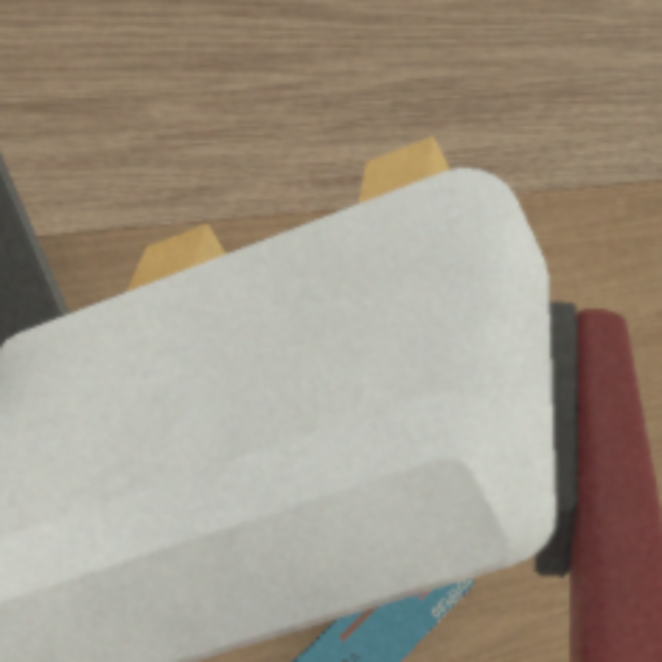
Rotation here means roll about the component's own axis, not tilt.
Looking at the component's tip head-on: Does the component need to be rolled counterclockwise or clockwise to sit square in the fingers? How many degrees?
counterclockwise, 24°
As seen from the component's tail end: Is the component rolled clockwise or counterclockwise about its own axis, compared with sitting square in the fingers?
counterclockwise
